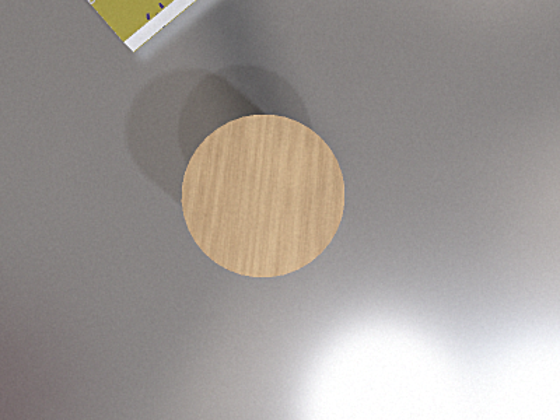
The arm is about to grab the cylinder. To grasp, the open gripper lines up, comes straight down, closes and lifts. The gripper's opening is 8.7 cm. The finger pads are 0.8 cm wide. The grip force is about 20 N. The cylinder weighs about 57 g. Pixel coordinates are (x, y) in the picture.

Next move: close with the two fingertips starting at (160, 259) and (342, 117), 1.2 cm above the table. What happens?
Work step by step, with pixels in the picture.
Way in: clear.
The fingers overlap it by 3.9 cm from their tips.
Width at the pads: 4.7 cm
Once gripped, the pads press on it about 10° from head-on.
Weight: about 57 g
Center of mass: (269, 198), 0.9 cm horizontally from the middle of where it's gripped
The pads can hold that.
Answer: It's held firmly, and lifts cleanly.
